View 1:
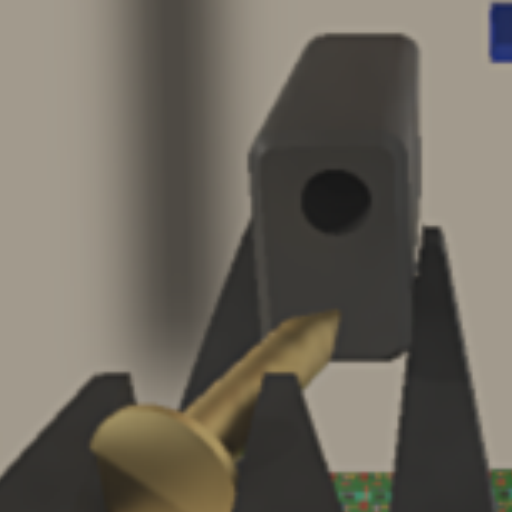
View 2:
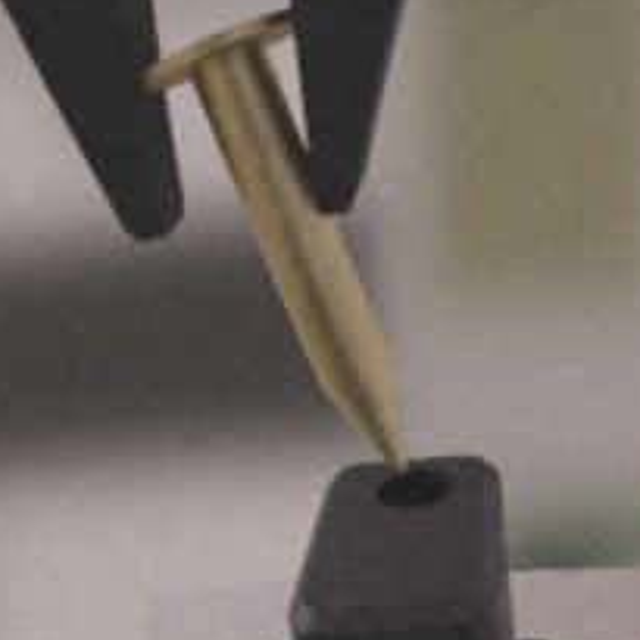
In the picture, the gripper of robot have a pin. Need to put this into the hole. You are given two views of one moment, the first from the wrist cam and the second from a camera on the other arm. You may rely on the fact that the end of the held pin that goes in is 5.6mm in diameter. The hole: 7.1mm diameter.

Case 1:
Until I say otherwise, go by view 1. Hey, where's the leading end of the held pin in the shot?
(336, 313)
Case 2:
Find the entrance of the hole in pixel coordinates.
(335, 202)
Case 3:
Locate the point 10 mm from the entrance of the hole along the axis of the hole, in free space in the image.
(325, 242)
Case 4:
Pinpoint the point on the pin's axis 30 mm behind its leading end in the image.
(189, 458)
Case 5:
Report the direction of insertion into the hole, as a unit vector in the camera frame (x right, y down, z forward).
[-0.02, -0.50, 0.87]
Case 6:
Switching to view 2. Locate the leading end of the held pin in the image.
(400, 470)
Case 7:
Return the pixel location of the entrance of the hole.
(415, 487)
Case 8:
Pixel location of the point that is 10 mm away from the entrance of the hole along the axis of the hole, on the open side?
(402, 380)
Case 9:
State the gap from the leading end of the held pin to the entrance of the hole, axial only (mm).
6.3 mm
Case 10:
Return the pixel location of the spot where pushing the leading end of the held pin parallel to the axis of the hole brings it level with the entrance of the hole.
(410, 541)
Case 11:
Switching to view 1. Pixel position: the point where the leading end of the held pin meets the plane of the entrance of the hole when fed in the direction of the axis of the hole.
(342, 285)
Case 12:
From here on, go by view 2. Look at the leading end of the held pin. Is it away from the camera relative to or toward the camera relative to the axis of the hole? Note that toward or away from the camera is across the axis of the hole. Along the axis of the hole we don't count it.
toward
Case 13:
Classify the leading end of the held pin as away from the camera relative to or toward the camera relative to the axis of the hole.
toward
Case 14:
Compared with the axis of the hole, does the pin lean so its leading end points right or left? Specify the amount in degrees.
right, 15°
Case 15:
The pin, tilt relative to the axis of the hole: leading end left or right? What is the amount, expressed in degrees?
right, 15°
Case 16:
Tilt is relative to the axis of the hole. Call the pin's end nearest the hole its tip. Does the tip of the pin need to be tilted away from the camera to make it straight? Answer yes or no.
yes
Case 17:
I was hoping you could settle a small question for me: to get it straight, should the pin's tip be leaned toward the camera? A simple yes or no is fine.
No
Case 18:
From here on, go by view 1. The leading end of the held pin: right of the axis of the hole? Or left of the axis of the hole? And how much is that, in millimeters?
right, 2.5 mm
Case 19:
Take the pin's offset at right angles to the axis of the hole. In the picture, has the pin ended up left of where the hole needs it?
No
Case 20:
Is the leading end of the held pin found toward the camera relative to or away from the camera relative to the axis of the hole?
away
